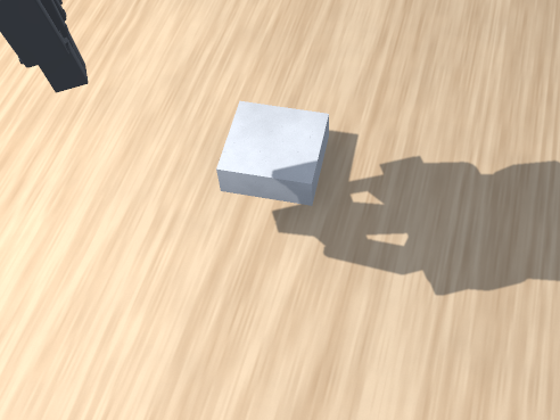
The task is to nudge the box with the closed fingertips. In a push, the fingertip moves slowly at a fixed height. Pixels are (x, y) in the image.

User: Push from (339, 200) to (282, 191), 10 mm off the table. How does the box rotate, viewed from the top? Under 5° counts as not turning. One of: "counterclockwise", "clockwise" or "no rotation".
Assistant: clockwise
